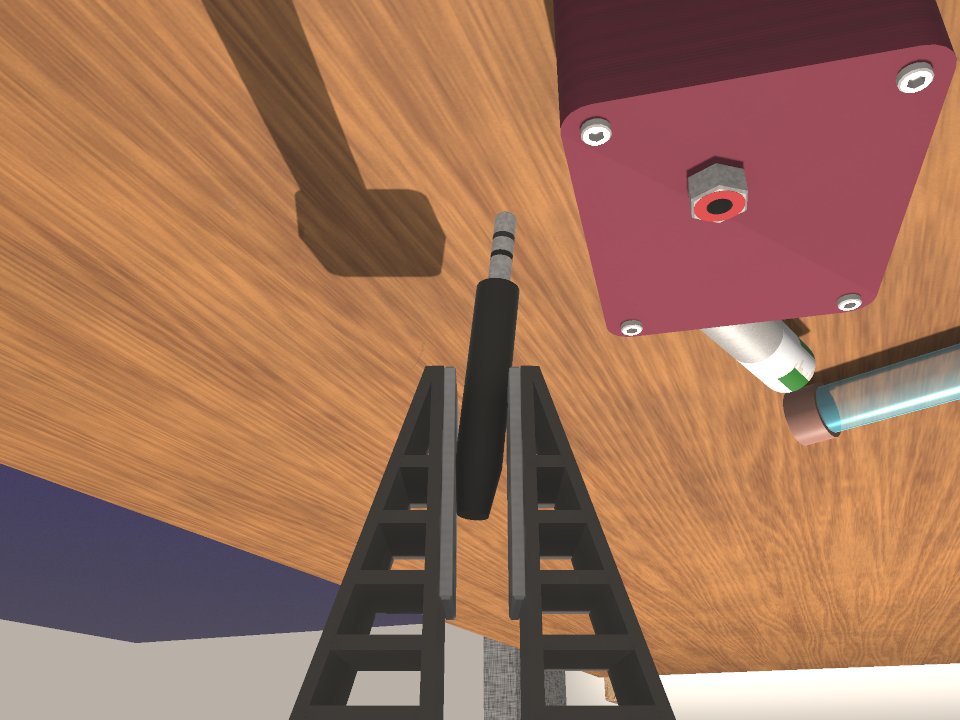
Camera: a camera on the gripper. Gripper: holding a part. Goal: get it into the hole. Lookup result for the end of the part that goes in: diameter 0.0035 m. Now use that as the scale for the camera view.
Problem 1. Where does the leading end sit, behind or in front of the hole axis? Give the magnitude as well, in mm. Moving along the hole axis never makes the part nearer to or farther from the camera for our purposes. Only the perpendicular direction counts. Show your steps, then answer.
Leading end at [506, 216], hole at [719, 206]
Gap along the axis ≈ 3.3 mm
Pushed straight in, it lands at [505, 199]
Its miss has a component of 32.1 px toward the viewer
Scale that way ≈ 3.69 px/mm
Offset = 32.1 / 3.69 = 8.7 mm
=> 8.7 mm in front

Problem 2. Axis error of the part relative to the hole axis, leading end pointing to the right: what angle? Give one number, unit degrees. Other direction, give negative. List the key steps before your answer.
Leading end at [506, 216]
50 mm back along its center line: [472, 515]
If it were straight, that would be at [511, 517]
The difference has a component of 37.3 px to the left
At about 7.27 px/mm, that's 37.3 / 7.27 = 5.1 mm
Its back end leans asin(5.1 / 50) = 6° that way, so its leading end points to the right
=> 6
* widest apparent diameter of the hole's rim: 27 px
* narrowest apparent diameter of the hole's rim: 15 px
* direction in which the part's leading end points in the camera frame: [0.10, -0.89, 0.44]
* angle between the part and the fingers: 6°
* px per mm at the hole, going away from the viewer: 3.6
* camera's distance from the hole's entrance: 14.4 cm
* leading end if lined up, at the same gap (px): [722, 222]
